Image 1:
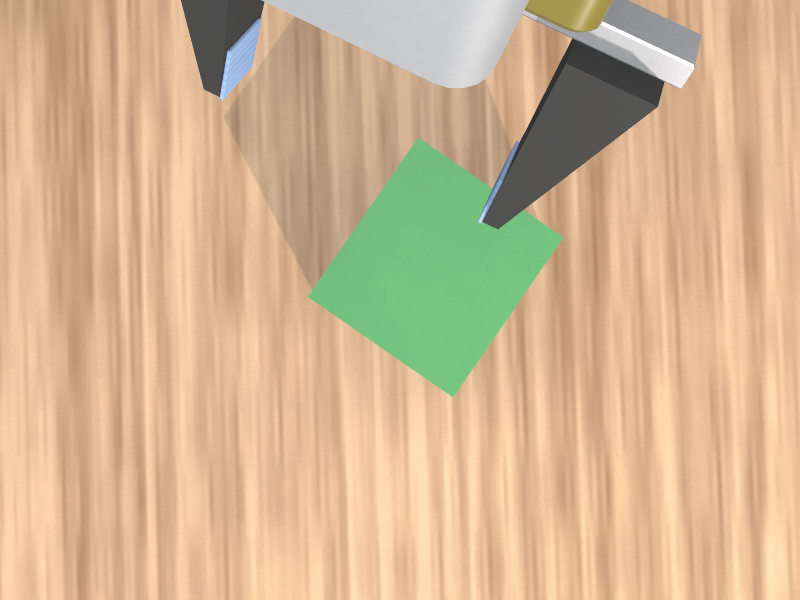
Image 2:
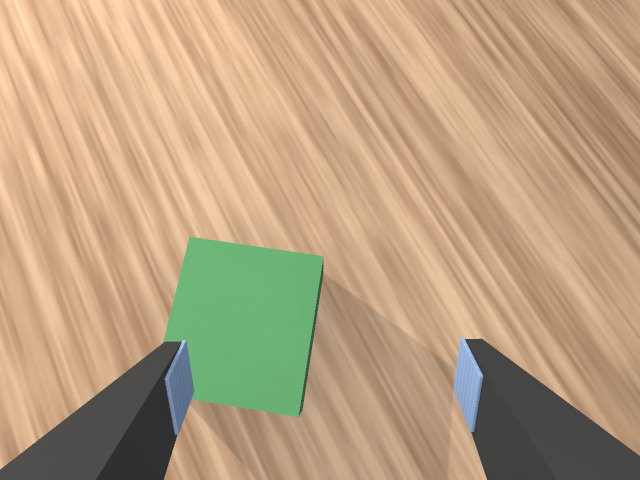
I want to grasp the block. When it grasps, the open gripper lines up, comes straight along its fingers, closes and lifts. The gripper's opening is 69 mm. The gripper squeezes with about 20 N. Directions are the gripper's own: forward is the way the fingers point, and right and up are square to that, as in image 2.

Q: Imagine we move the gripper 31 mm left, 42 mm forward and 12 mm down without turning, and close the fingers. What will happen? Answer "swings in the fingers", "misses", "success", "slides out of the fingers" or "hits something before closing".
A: misses

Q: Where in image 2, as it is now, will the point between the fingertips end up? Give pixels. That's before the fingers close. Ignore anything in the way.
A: (236, 315)

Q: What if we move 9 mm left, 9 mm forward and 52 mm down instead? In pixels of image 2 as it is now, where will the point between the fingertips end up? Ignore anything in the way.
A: (298, 478)

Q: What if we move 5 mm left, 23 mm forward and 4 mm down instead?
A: (306, 327)
